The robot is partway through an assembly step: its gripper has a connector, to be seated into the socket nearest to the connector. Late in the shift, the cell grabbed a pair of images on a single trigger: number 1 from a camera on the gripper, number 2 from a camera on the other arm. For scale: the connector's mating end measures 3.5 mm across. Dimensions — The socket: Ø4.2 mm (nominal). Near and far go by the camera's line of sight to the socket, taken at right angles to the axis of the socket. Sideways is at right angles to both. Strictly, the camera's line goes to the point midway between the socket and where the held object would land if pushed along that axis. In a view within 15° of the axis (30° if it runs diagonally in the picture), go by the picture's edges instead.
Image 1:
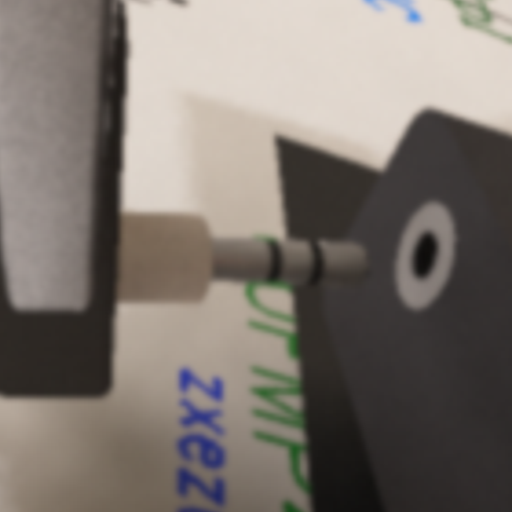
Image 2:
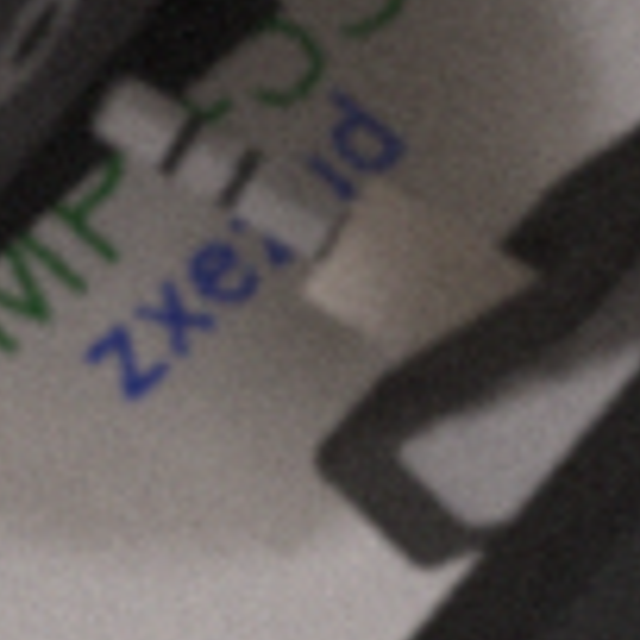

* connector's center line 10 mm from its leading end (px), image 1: (246, 260)
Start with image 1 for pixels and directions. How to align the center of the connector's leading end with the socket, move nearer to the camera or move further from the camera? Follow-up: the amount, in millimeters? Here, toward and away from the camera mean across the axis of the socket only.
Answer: 1 mm nearer
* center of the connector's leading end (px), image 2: (104, 100)
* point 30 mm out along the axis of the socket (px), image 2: (541, 349)
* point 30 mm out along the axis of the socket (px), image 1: (61, 175)
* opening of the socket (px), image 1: (425, 255)
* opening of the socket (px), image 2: (35, 32)
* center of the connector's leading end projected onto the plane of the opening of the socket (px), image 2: (32, 55)
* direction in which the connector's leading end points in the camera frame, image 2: [-0.84, -0.51, 0.19]
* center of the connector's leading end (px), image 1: (362, 266)
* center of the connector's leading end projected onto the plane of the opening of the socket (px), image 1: (412, 278)
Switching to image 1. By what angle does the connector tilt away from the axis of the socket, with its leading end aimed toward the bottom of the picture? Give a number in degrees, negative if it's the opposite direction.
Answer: -9.2
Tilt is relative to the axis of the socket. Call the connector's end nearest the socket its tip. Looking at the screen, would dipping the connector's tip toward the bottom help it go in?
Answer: Yes
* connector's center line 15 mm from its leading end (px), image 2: (354, 246)
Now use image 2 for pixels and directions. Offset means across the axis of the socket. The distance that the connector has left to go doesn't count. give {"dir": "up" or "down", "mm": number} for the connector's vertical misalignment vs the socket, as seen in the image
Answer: {"dir": "down", "mm": 1}
